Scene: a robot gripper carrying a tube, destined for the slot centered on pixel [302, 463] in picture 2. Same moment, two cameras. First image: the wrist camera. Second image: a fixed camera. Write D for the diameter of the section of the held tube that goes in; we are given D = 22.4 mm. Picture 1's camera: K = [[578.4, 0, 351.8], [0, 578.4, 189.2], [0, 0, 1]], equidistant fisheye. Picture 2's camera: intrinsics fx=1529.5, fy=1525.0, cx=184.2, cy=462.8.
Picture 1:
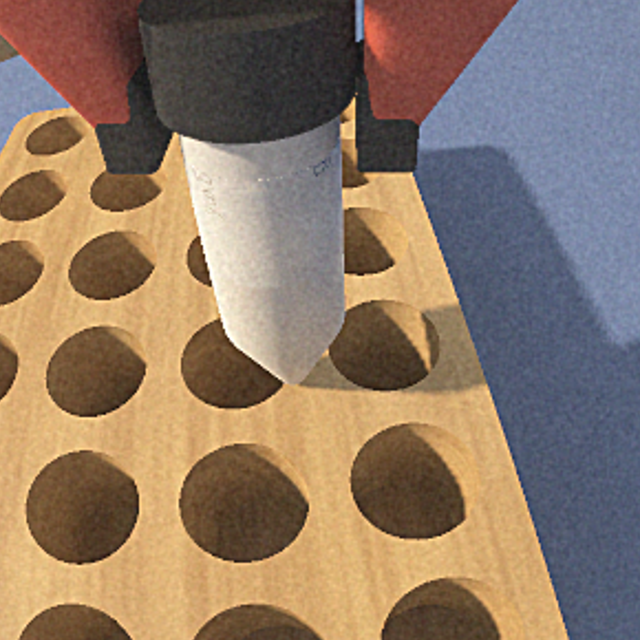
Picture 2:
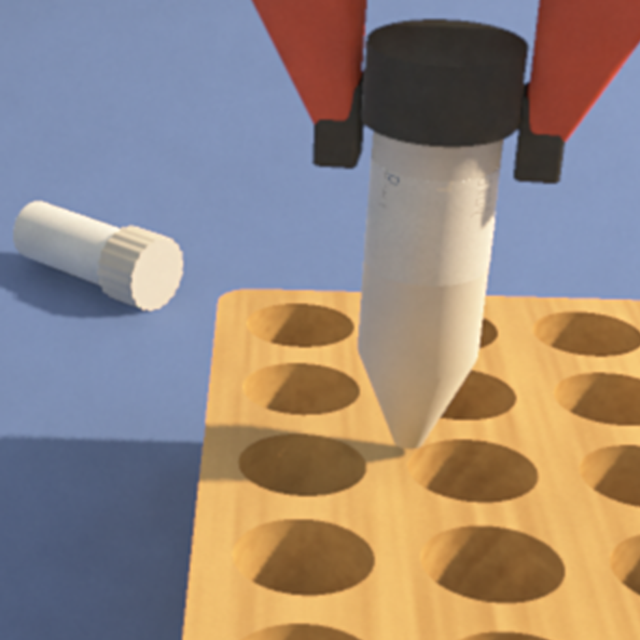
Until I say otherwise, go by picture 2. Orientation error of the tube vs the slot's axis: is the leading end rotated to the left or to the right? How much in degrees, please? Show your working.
Leading end at (408, 441)
50 mm back along its center line: (431, 201)
If it were straight, that would be at (429, 196)
The difference has a component of 1.5 px to the right
At about 5.69 px/mm, that's 1.5 / 5.69 = 0.3 mm
Its back end leans asin(0.3 / 50) = 0° that way
=> 0 degrees
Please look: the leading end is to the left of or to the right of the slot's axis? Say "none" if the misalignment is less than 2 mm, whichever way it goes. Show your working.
Leading end at (408, 441), slot at (302, 463)
Gap along the axis ≈ 2.2 mm
Pushed straight in, it lands at (407, 451)
Its miss has a component of 103.7 px to the right
Scale that way ≈ 5.2 px/mm
Offset = 103.7 / 5.2 = 19.9 mm
=> Right
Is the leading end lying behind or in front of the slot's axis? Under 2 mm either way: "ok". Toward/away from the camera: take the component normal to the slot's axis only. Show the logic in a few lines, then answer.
Picture 2: leading end at (408, 441), slot at (302, 463)
Picture 1: leading end at (292, 373), slot at (384, 343)
Let g be the gap along the axis, d the offset away from picture 2's camera, and s the offset to the right in picture 2
s ≈ 20.0 mm
In picture 2 it looks 5.4 mm out along the axis: 0.87 g + 0.49 d - 0.02 s = 5.4
In picture 1 it looks -8.0 mm out along the axis: 0.57 g - 0.81 d - 0.15 s = -8.0
Solving: g = 2.3 mm, d = 7.8 mm
=> Behind
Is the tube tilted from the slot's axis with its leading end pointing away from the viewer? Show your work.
If it were straight, the tube would be seen about 62° from end-on
It's seen about 59° from end-on
Its back end leans 62 - 59 = 3° toward the viewer, so its leading end points away from the viewer
=> Yes
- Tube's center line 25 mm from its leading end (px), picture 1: (280, 293)
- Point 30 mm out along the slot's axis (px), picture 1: (390, 249)
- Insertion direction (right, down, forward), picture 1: [0.00, 0.76, 0.65]
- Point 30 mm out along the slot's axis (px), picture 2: (309, 321)
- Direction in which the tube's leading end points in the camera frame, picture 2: [-0.01, 0.85, 0.53]
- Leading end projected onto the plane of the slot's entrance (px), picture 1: (293, 379)
